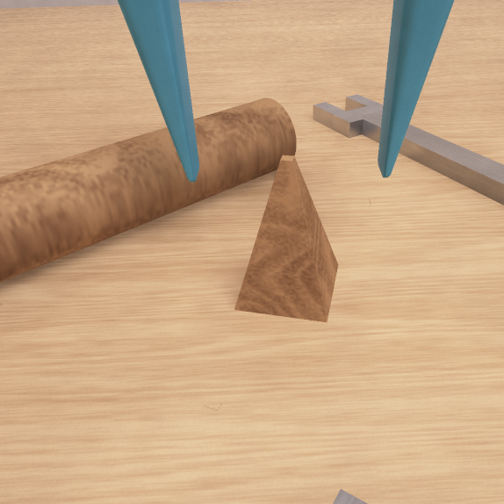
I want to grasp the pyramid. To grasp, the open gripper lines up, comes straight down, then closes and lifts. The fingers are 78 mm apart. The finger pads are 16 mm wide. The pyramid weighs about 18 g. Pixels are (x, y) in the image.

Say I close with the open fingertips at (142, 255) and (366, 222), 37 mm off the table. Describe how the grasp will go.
A finger catches its edge, and pushes it aside.
